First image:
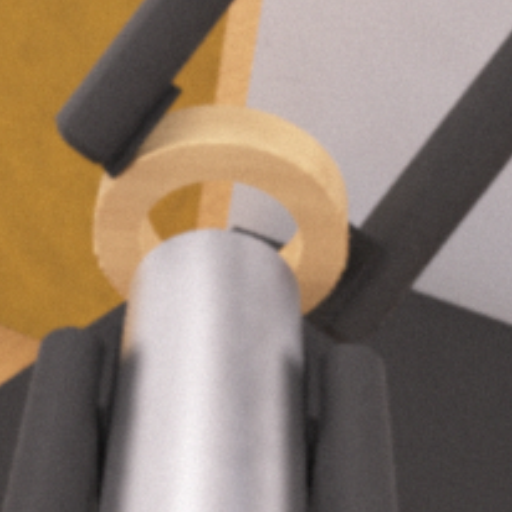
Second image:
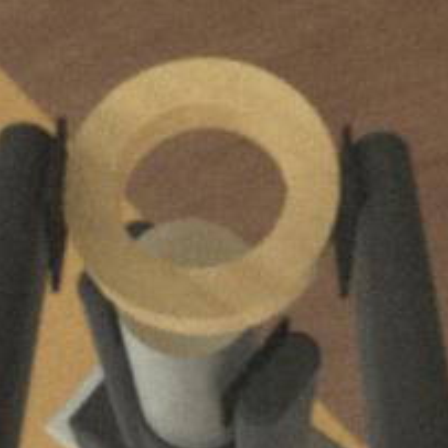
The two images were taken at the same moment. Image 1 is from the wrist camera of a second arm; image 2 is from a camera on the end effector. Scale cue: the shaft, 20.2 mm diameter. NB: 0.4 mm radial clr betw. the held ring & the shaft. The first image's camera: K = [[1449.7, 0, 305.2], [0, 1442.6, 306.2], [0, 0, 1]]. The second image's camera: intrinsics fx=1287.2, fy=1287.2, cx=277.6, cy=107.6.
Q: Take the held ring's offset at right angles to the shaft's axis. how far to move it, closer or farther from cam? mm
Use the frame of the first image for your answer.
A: closer, 5 mm

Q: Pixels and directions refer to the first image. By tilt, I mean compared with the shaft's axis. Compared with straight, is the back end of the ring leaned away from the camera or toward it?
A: Toward the camera
